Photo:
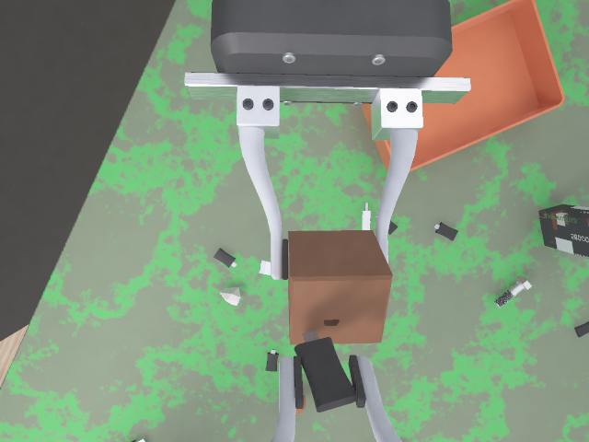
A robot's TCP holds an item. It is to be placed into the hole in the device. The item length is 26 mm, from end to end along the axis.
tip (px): (308,332)
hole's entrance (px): (331,322)
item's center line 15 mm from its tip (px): (323,370)
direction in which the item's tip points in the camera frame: [-0.30, -0.56, 0.77]
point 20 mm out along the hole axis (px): (339,371)
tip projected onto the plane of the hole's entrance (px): (308,331)
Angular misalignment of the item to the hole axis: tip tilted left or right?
left
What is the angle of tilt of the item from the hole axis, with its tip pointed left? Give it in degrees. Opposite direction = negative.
+14
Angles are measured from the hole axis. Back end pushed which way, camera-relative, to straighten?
Toward the camera.
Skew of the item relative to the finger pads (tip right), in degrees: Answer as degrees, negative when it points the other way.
-16
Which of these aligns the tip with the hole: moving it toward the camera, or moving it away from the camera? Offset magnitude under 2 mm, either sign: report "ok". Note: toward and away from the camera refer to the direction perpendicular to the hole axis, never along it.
toward
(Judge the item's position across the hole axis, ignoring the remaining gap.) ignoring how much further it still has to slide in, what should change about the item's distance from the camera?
make it closer
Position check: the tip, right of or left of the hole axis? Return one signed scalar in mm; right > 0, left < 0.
-8.3
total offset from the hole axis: 8.7 mm
